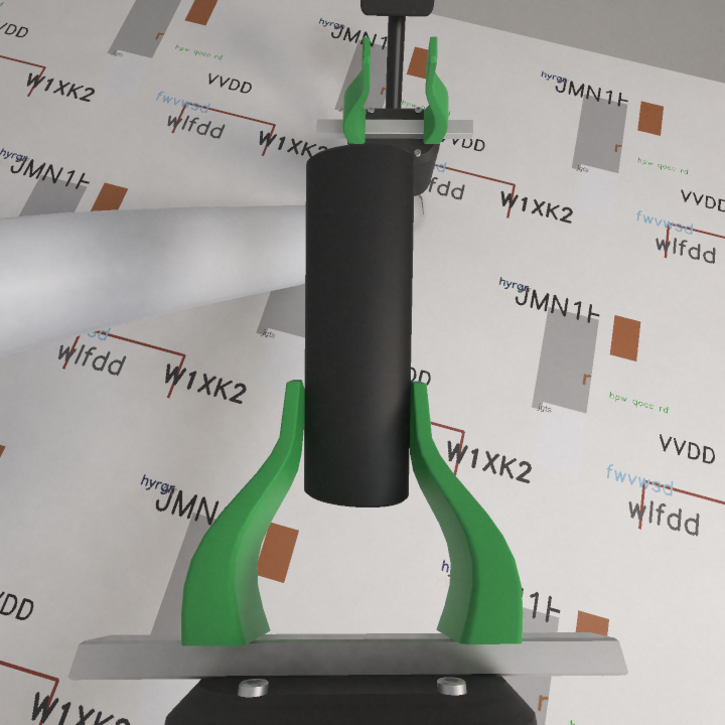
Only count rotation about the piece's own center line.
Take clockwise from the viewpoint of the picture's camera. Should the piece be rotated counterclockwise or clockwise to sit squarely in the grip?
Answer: Clockwise
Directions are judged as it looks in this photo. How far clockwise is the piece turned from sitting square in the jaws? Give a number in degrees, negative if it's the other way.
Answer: -12
